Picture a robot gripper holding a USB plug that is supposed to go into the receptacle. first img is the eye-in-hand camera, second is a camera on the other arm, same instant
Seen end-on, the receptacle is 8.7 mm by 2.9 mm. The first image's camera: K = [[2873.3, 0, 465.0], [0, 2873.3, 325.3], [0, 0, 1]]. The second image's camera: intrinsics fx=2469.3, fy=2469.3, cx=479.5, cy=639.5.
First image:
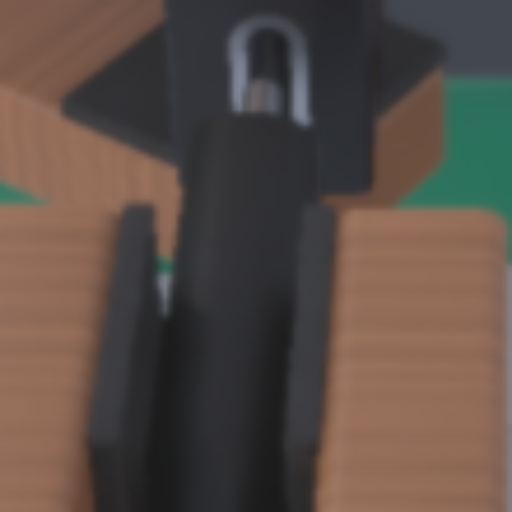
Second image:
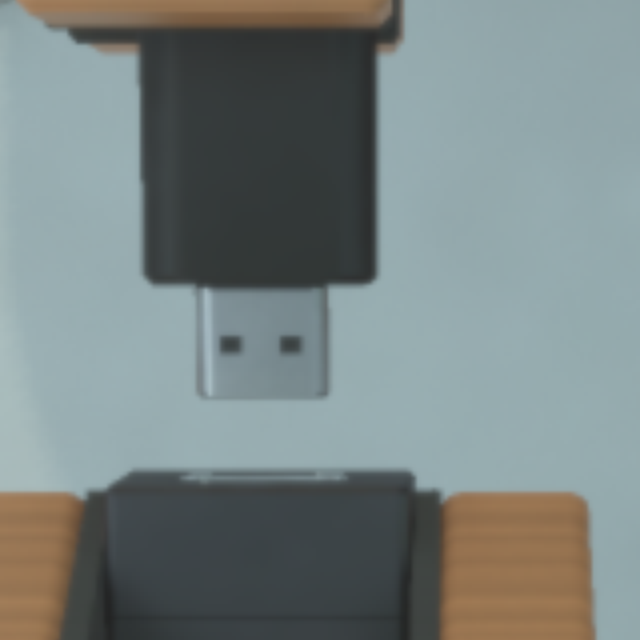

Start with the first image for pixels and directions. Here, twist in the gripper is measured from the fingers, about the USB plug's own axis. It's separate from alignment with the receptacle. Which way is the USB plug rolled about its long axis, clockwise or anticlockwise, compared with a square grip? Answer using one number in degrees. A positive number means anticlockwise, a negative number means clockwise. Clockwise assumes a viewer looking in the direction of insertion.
0
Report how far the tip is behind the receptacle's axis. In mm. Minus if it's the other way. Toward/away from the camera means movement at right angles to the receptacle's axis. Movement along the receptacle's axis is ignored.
0.0
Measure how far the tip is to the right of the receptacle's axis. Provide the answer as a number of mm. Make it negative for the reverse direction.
0.0
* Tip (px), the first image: (265, 131)
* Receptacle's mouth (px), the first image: (270, 83)
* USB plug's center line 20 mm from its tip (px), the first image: (242, 343)
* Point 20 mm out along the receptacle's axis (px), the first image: (248, 287)
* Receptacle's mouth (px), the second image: (264, 477)
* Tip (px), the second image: (263, 397)
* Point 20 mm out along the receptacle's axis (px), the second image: (260, 152)
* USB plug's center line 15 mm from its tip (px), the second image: (260, 153)
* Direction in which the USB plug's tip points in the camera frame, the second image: [0.00, 0.99, 0.16]
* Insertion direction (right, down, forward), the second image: [0.00, 0.99, 0.16]
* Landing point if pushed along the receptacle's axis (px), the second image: (264, 477)
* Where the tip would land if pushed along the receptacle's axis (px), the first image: (270, 83)
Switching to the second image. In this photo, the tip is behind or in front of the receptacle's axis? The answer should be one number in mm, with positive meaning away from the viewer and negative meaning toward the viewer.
0.0
